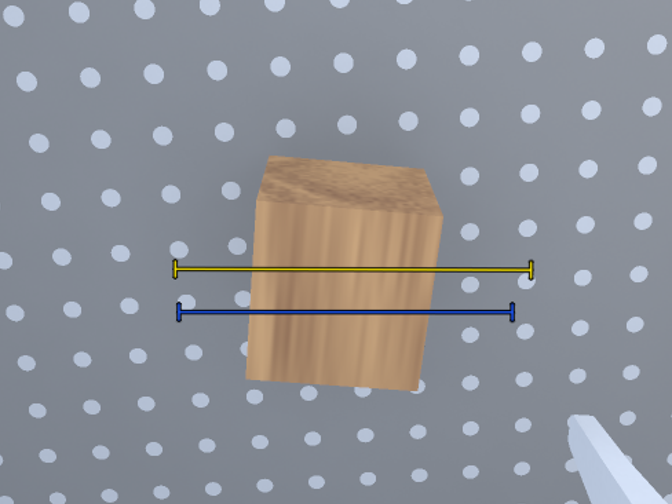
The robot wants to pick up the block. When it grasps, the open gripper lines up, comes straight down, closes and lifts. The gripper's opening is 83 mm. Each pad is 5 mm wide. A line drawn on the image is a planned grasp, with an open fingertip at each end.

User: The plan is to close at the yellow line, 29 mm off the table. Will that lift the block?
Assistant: Yes.
